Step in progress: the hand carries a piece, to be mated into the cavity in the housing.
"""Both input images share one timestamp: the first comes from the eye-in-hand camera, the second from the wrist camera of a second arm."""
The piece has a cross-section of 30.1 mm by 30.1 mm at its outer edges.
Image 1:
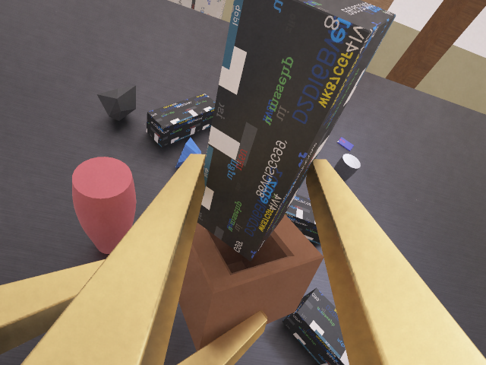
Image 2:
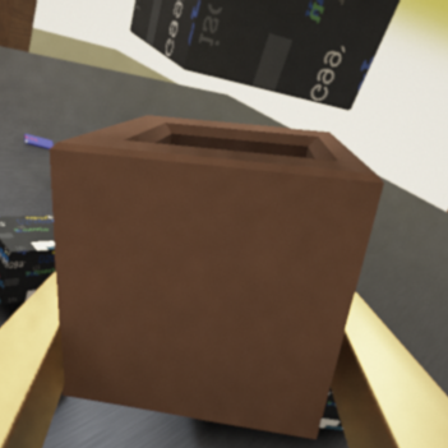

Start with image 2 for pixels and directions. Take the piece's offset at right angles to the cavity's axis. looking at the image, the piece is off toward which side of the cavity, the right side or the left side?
the left side

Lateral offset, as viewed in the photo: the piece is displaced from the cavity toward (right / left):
Left

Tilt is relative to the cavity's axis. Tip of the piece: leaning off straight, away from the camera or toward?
Away

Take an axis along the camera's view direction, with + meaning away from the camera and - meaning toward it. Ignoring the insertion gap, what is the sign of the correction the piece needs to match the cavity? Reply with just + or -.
+

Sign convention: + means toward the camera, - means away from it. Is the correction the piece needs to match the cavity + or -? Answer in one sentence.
The correction is -.

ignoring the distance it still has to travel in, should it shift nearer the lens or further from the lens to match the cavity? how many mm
further from the lens, 5.1 mm

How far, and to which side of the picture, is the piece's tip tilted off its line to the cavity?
12° to the left
